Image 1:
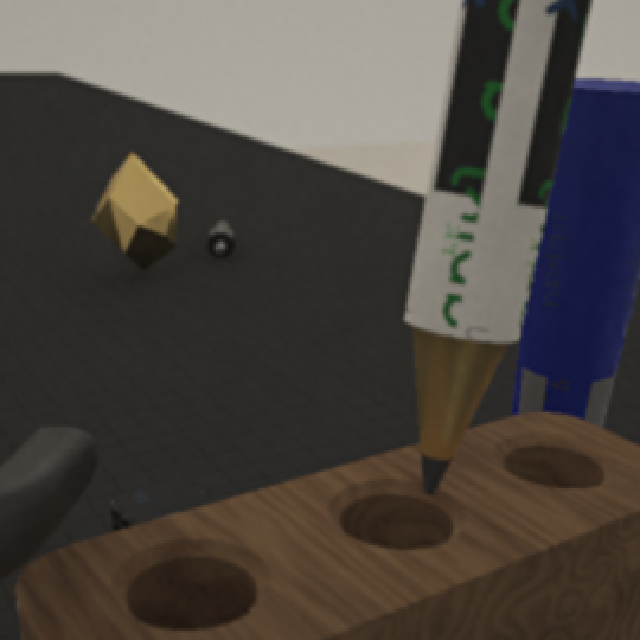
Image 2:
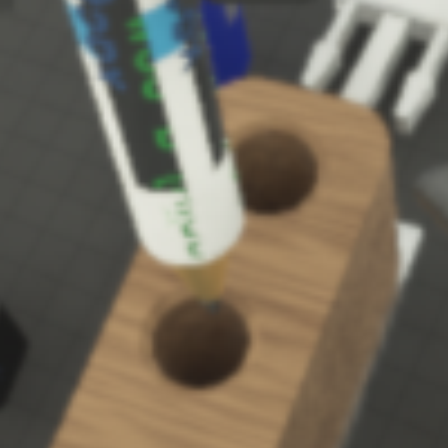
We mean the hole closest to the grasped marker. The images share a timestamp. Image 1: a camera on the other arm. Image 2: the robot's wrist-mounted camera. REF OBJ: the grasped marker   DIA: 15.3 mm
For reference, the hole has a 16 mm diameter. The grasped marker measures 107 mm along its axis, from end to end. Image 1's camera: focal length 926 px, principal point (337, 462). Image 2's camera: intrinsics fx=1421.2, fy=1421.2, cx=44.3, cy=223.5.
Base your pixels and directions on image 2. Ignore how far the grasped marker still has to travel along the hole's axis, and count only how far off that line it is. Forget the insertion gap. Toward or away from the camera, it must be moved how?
Toward the camera
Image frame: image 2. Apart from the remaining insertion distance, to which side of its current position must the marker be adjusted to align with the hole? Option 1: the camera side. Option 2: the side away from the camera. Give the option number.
1
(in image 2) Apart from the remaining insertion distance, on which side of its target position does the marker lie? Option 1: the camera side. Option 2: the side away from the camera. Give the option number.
2
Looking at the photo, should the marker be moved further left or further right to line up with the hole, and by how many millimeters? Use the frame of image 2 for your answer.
Further left, 4.0 mm
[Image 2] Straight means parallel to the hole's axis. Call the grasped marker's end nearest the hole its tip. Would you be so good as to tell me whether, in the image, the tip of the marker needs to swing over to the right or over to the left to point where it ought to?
It needs to swing 4° over to the right.
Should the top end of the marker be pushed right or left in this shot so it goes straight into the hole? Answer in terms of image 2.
Left.
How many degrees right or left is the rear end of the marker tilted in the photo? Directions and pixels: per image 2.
4° right.
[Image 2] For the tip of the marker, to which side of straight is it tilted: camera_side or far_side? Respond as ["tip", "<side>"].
["tip", "camera_side"]
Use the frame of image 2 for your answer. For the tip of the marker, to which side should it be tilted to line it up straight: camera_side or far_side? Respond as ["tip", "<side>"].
["tip", "far_side"]
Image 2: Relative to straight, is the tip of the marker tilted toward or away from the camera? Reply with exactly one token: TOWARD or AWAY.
TOWARD
